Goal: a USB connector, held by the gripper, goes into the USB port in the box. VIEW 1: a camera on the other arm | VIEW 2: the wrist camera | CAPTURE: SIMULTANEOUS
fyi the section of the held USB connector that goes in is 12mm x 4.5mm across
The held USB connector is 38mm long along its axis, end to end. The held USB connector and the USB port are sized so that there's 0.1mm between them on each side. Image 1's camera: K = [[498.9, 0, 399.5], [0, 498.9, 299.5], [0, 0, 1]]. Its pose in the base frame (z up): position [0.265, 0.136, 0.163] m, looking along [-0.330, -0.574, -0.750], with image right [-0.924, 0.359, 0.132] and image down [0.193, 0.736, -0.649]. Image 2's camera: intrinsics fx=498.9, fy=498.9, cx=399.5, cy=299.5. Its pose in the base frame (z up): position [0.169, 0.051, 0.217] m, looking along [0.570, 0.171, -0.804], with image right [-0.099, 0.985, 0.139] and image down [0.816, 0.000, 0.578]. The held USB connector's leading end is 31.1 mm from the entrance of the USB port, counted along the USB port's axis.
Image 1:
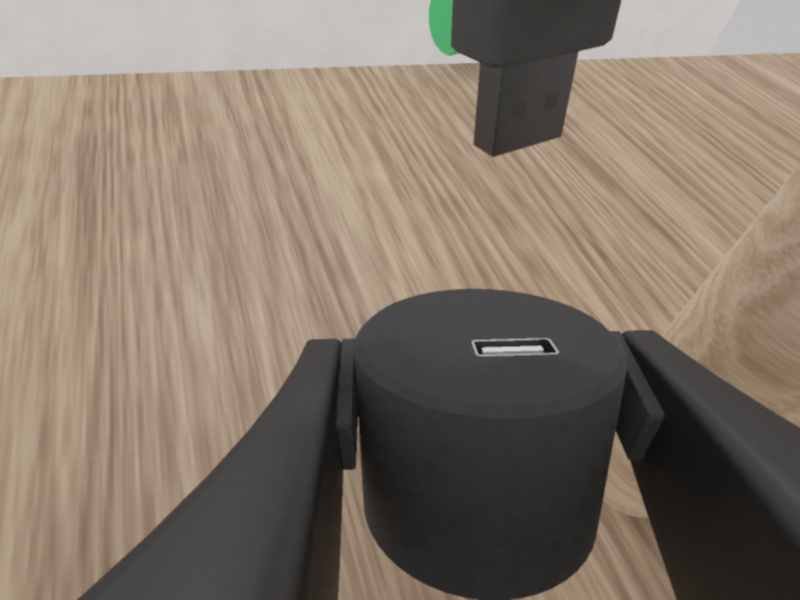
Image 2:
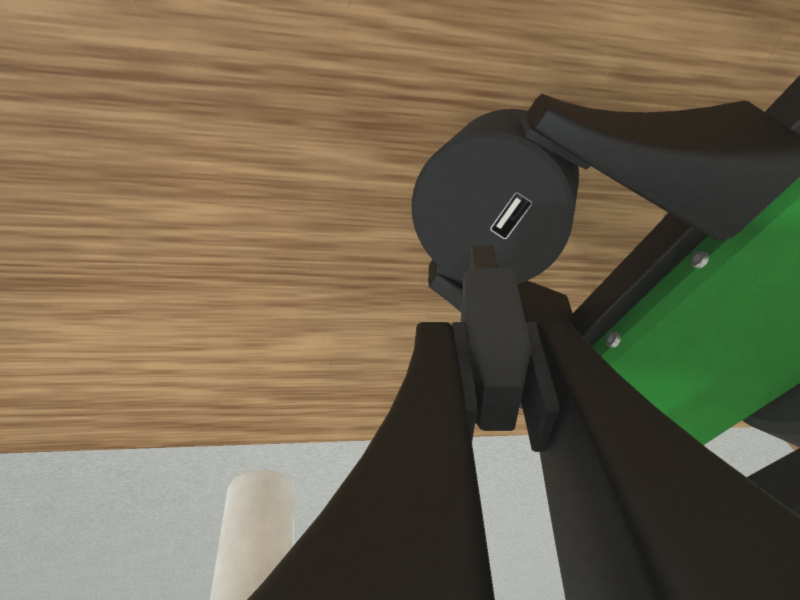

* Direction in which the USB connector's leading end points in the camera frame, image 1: [0.02, 0.74, 0.67]
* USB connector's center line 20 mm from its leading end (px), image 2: [489, 332]
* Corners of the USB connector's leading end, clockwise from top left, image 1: [472, 145], [540, 126], [562, 137], [492, 158]
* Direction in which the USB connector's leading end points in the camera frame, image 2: [0.04, -0.65, 0.76]
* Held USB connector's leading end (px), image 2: [480, 267]
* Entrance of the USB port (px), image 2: [510, 216]
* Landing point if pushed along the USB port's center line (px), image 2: [503, 218]
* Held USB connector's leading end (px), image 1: [517, 141]
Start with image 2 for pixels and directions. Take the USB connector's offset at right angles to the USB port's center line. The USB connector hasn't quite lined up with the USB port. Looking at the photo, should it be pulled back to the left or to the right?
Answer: It should be pulled back to the right.
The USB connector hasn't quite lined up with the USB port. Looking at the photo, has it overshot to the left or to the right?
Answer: It has overshot to the left.
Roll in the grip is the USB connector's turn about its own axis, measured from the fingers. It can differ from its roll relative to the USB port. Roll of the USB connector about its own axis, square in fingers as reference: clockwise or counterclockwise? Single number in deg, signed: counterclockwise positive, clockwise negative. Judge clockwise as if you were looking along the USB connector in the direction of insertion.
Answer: 1
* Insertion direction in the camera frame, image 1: [0.02, 0.92, 0.38]
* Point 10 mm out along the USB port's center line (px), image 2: [504, 230]
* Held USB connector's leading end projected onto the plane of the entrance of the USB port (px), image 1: [503, 343]
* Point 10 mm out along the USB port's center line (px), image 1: [518, 288]
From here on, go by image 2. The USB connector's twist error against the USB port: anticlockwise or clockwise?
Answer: The twist error is anticlockwise.
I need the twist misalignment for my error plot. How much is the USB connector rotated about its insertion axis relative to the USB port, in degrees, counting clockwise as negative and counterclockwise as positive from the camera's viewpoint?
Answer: 27°
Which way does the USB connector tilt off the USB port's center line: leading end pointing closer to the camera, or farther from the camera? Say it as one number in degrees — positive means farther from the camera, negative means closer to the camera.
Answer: -5
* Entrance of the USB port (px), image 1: [514, 347]
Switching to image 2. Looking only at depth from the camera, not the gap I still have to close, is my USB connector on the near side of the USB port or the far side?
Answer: It's on the far side.
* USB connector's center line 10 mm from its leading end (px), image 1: [528, 64]
